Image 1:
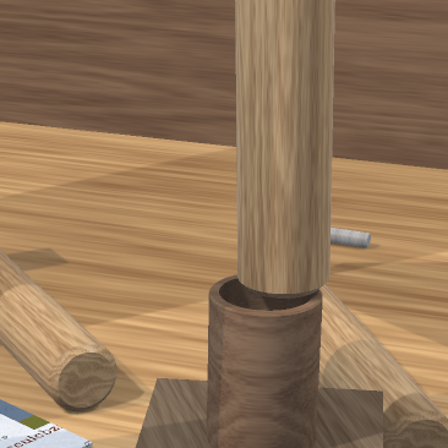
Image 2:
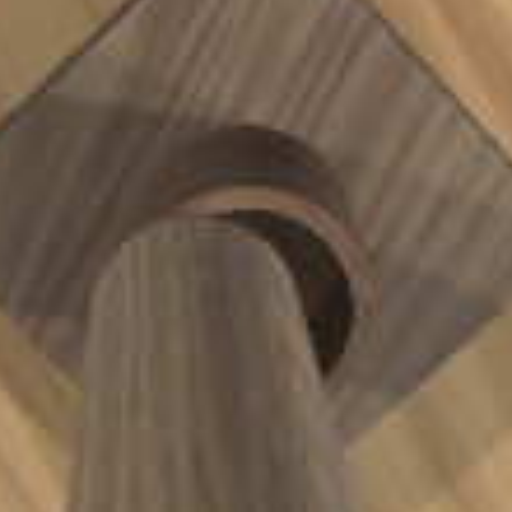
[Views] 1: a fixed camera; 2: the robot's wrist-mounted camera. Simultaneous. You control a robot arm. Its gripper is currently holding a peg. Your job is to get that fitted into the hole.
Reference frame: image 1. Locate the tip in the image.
[283, 283]
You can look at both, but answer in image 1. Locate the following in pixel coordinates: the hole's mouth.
[265, 292]
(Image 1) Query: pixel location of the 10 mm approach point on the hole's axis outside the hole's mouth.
[267, 248]
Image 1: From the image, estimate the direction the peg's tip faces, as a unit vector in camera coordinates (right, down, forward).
[0.02, 0.91, 0.42]
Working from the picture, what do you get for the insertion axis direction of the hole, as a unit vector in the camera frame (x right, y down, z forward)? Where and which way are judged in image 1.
[-0.01, 0.92, 0.40]
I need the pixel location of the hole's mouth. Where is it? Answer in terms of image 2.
[249, 311]
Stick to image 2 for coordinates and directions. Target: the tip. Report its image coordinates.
[195, 313]
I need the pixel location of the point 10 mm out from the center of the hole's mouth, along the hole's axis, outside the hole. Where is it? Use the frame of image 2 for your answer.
[250, 339]
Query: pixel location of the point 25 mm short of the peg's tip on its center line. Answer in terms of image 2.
[200, 391]
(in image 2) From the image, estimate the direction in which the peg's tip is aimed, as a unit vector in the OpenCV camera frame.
[-0.04, -0.29, 0.96]
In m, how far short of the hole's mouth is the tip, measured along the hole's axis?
0.0007 m
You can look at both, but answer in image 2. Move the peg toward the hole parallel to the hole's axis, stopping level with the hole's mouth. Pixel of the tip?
[195, 311]
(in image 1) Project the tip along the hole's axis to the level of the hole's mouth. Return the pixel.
[283, 286]
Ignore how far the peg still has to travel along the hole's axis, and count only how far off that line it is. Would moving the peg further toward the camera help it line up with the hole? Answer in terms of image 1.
Yes
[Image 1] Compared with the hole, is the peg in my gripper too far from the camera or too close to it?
It's too far from the camera.
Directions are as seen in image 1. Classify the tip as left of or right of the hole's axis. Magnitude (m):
0.0037 m right
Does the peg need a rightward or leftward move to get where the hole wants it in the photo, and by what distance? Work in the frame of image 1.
Leftward, 3.7 mm
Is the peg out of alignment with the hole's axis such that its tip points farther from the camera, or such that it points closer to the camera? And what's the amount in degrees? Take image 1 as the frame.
1 degree farther
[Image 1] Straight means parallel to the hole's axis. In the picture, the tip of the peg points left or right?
right
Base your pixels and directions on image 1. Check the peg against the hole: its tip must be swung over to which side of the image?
Left
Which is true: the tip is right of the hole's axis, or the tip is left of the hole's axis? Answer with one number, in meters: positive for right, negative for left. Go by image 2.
-0.0052
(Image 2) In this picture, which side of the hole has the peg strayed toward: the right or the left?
It has strayed toward the left.
